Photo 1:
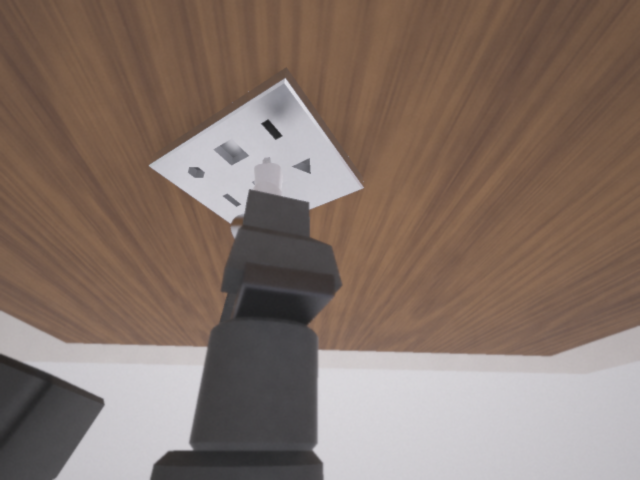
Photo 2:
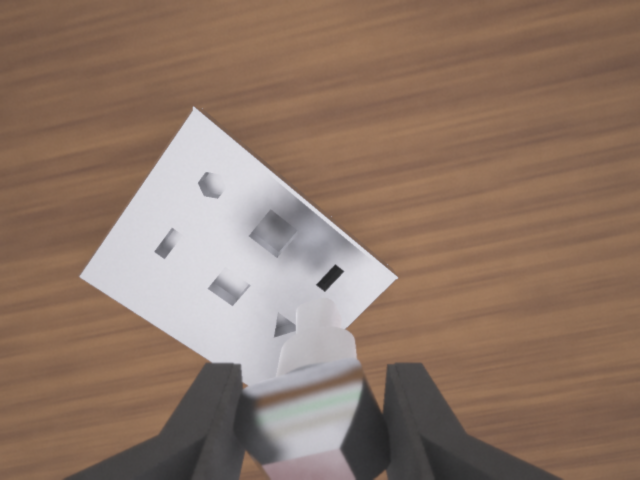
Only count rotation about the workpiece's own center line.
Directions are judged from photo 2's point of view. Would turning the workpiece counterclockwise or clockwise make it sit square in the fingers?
Clockwise
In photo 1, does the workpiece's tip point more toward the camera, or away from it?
Away
